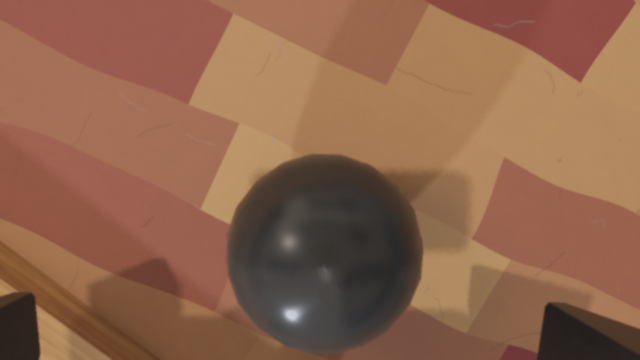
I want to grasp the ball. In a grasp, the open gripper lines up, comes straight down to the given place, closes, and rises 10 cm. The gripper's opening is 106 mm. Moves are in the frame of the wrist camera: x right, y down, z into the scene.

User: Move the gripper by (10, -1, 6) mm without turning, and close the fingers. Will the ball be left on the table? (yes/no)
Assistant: yes

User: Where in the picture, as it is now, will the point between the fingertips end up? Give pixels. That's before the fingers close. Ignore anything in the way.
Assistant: (342, 317)
